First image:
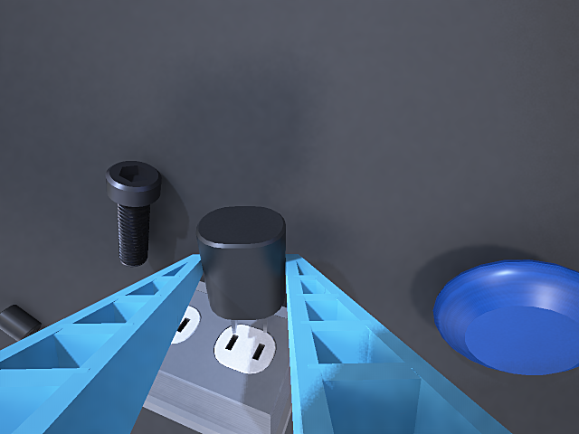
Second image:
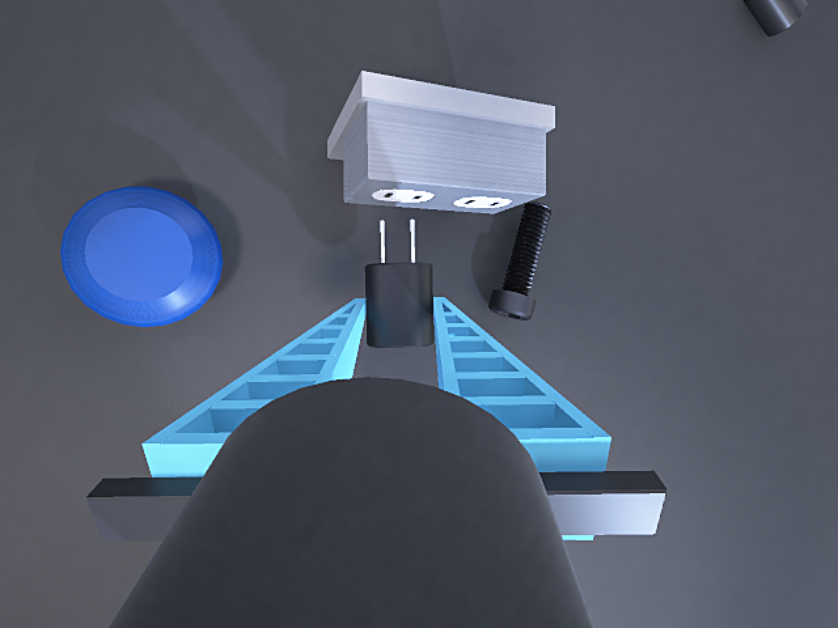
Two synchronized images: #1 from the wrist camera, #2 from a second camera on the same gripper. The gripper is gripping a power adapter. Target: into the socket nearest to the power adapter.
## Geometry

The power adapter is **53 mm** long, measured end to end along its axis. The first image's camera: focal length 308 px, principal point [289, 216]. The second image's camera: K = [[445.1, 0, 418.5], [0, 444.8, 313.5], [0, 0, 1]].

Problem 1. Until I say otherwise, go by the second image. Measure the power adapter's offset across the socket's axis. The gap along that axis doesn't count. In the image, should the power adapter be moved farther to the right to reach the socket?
Yes
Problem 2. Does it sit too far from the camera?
Yes.
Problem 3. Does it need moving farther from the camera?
No.
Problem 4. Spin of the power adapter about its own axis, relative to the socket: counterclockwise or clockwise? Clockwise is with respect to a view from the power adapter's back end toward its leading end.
Counterclockwise
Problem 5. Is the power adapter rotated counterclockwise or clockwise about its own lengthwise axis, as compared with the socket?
Counterclockwise
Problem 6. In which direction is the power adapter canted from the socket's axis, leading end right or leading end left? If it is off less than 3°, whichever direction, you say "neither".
neither
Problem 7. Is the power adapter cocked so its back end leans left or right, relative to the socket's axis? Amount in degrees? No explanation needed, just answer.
1° right
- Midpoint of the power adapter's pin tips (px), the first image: [250, 327]
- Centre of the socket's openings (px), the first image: [245, 346]
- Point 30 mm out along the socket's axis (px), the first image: [241, 299]
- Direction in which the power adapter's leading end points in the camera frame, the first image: [-0.02, 0.83, 0.55]
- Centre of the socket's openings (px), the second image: [402, 196]
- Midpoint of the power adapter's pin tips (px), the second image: [397, 220]
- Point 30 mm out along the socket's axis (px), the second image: [403, 267]
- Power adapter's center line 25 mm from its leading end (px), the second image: [399, 279]
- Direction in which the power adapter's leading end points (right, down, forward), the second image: [-0.02, -1.00, -0.03]
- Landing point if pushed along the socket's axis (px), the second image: [397, 198]
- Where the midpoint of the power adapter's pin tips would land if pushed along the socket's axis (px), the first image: [251, 341]
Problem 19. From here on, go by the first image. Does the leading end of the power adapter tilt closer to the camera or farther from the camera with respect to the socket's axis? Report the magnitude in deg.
0°
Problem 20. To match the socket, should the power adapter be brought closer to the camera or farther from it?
Closer
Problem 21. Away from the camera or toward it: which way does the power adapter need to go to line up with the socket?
toward
